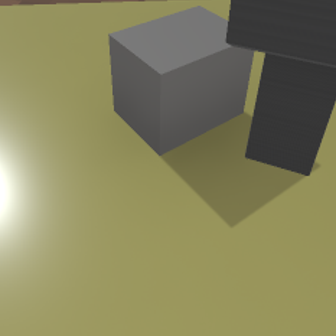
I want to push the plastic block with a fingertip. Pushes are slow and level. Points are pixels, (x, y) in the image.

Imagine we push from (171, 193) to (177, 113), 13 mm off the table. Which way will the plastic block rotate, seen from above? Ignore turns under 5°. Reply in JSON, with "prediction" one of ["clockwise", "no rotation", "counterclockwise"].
{"prediction": "clockwise"}
